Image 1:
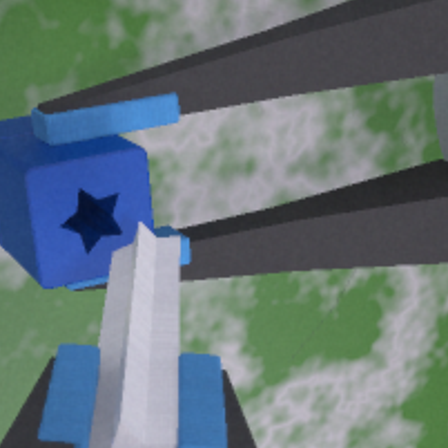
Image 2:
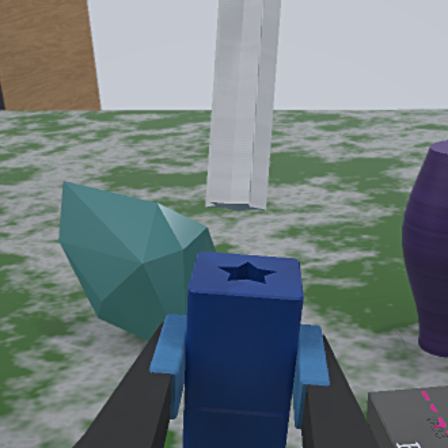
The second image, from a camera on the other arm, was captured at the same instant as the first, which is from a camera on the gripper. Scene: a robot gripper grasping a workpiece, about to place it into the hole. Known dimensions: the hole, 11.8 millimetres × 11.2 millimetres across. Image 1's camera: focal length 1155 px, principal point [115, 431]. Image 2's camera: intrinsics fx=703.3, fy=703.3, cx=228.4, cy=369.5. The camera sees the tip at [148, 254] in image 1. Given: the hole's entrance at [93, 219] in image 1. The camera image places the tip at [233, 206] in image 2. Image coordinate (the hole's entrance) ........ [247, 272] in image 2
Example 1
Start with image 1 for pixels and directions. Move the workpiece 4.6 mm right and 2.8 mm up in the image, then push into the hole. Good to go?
No. That move goes the wrong way. Swing the workpiece's rear end 23° right and 3° up in the image, pivoting on its tip. Roll it 9° counterclockwise, as seen from its rear end. Shift the workpiece 4.6 mm left and 2.8 mm up in the image. Then guide it straight in.
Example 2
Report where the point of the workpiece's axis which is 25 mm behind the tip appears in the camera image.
[144, 313]
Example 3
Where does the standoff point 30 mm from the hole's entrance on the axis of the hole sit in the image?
[161, 268]
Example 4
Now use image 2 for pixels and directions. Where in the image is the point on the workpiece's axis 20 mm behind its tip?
[241, 90]
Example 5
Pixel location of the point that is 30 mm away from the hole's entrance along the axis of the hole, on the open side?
[260, 108]
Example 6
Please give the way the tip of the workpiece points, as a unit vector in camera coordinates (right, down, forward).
[-0.07, 0.99, 0.09]
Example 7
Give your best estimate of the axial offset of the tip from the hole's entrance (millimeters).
13.8
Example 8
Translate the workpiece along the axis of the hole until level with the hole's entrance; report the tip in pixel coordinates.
[228, 279]
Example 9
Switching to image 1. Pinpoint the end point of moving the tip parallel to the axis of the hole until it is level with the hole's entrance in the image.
[119, 233]
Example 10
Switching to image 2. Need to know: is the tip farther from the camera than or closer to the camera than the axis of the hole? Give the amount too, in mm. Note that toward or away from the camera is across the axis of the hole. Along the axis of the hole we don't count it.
4.2 mm closer
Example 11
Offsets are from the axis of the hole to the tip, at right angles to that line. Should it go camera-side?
No.
